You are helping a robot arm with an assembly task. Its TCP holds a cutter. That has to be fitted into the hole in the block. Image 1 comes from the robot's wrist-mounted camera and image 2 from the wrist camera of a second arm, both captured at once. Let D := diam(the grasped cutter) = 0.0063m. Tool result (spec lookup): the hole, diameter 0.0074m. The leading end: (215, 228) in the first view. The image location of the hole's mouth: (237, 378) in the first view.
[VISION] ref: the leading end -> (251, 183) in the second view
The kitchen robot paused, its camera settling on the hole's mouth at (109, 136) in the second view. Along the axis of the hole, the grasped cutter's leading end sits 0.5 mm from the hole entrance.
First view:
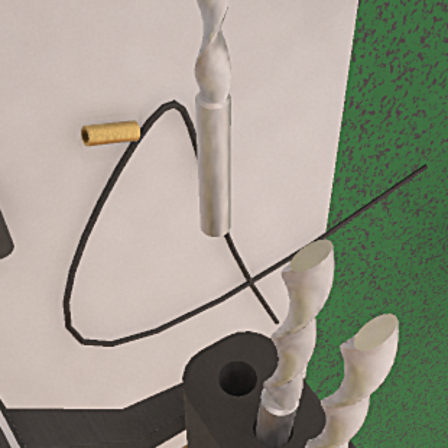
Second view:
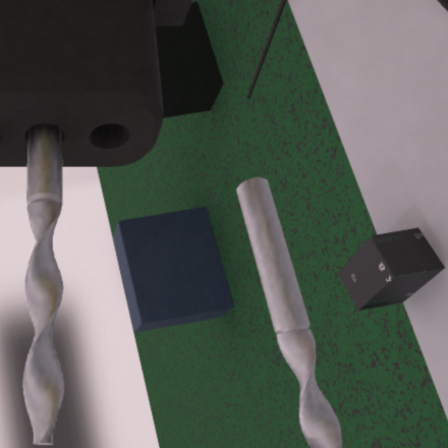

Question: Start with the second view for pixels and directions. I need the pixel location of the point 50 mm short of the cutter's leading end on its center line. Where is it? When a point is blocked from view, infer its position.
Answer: (319, 425)
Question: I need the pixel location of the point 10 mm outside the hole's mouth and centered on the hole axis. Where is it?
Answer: (111, 183)
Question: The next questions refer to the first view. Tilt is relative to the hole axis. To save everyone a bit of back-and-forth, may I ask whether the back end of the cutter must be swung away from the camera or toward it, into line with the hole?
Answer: Toward
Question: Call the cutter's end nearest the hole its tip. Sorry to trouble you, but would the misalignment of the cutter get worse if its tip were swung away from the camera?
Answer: No
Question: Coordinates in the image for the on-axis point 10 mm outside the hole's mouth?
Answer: (239, 354)
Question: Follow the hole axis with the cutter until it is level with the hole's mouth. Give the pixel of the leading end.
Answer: (215, 230)
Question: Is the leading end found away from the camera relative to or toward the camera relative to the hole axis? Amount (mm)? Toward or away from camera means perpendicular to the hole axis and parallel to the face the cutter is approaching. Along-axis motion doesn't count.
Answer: away, 35 mm
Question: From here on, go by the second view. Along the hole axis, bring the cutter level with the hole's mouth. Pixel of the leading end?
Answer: (250, 181)
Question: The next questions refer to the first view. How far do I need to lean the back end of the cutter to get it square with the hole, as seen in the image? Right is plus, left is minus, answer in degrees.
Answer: 2°
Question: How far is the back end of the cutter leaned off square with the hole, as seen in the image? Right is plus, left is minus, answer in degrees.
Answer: -2°
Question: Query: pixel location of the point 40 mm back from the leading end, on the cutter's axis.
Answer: (212, 55)
